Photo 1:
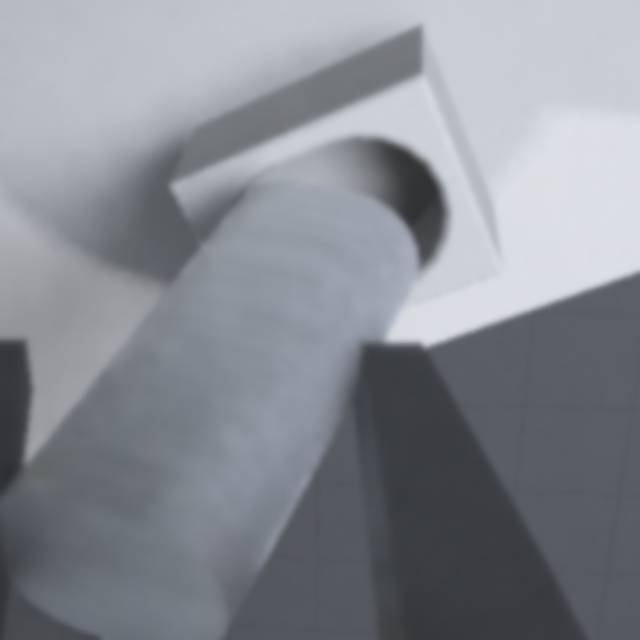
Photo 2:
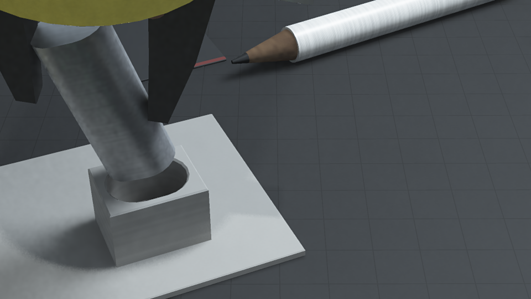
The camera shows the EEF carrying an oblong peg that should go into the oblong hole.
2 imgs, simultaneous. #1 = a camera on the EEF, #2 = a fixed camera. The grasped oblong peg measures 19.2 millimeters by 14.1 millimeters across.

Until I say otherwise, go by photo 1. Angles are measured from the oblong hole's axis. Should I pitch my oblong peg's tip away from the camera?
Yes.
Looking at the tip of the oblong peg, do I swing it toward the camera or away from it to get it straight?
Away
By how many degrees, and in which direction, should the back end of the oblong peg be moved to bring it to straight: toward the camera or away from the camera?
9°, toward the camera
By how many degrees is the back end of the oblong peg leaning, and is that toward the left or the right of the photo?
15°, toward the left.
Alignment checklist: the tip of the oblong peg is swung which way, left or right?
right
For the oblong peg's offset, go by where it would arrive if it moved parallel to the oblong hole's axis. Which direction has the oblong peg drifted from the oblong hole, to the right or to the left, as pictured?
It has drifted to the left.
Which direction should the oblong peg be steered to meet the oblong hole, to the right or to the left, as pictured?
It should be steered to the right.
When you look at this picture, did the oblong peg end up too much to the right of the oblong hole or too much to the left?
left
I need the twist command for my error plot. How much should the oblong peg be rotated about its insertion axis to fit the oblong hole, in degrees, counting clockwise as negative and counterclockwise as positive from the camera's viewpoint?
27°
